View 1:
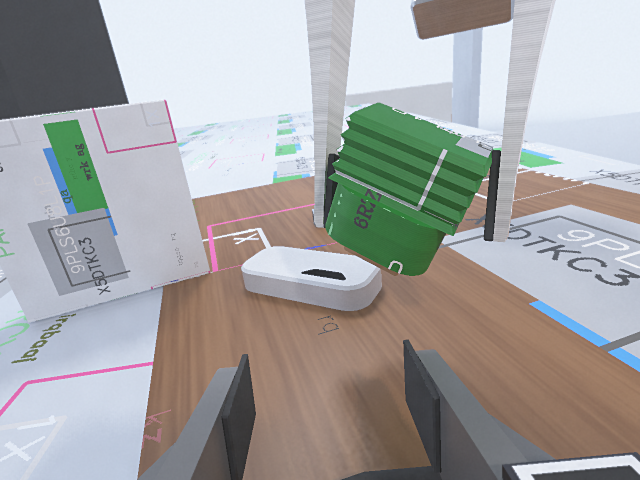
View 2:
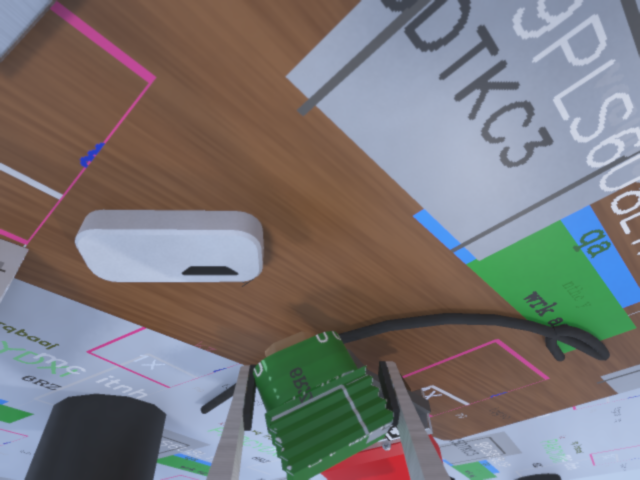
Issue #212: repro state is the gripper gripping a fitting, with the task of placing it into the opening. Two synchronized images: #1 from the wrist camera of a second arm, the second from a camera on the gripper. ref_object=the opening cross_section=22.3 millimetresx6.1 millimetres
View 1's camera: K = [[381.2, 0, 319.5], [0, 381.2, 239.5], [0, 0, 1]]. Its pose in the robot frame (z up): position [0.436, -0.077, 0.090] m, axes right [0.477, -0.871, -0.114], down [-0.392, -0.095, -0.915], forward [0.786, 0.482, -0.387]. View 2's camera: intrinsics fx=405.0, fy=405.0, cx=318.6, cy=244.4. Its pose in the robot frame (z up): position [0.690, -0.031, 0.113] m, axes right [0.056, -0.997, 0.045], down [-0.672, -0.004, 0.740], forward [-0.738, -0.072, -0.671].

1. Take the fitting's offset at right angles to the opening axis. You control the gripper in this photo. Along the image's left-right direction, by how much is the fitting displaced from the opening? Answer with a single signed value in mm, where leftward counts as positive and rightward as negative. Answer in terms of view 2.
-32.7 mm
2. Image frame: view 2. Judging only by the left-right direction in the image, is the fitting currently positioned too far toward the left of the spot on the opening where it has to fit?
No
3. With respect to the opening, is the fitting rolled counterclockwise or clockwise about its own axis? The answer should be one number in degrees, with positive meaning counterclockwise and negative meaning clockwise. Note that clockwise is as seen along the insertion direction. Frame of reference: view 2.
1.3
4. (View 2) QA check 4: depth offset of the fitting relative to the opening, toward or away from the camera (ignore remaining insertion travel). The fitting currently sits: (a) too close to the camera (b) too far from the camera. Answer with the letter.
b
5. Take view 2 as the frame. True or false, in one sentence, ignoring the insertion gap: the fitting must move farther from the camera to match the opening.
False, it must not move farther from the camera.
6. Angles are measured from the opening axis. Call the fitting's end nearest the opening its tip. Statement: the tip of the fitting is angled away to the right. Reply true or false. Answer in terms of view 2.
false
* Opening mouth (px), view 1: [324, 273]
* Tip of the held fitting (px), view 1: [371, 260]
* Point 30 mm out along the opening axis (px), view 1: [316, 209]
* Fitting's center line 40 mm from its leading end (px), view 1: [416, 152]
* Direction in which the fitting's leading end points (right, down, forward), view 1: [-0.24, 0.79, 0.56]
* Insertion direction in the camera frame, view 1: [0.11, 0.91, 0.39]
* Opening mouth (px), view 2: [209, 270]
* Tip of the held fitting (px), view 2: [287, 339]
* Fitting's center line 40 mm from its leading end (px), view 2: [333, 435]
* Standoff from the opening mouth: 20.0 mm
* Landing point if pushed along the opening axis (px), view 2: [287, 298]
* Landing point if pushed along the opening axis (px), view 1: [374, 309]
